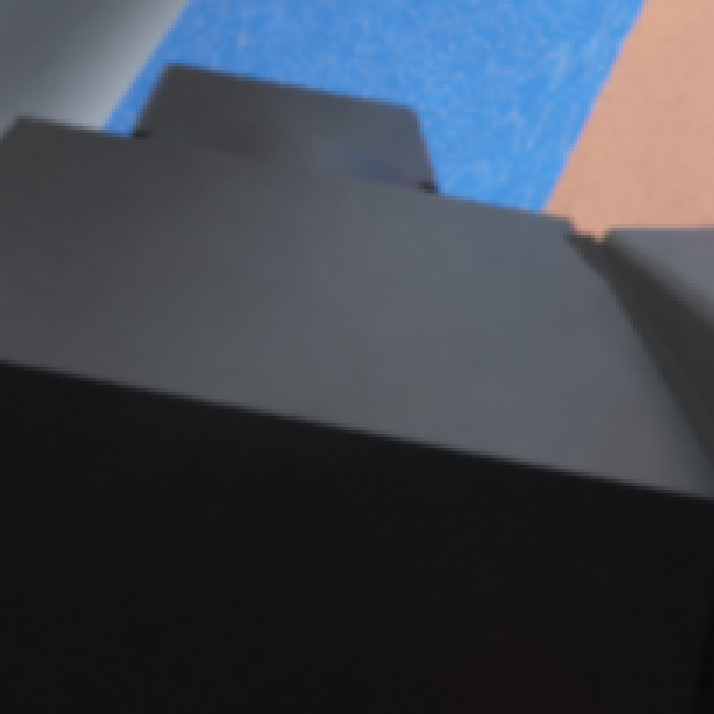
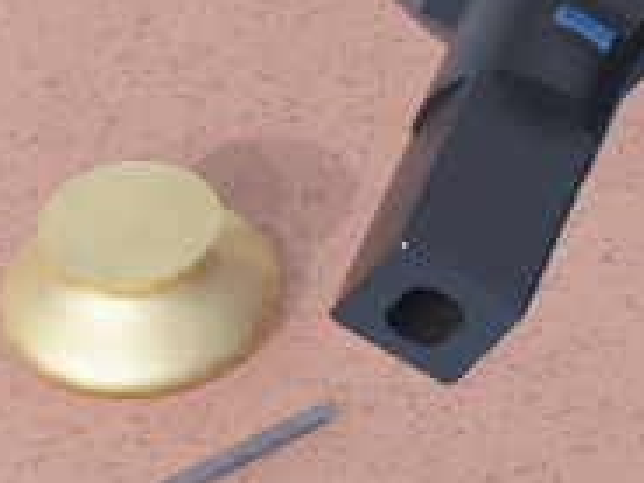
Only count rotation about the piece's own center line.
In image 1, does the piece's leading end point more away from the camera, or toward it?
away

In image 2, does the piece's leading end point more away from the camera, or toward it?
toward

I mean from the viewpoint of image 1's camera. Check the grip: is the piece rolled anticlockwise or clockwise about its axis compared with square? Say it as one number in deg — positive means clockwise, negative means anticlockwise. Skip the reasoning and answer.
11

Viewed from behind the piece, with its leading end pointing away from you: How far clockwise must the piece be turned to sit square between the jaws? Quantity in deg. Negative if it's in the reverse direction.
-11

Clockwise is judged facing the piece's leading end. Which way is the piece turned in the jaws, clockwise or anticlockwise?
anticlockwise

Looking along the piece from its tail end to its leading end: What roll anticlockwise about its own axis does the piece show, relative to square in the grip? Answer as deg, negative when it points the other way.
-11
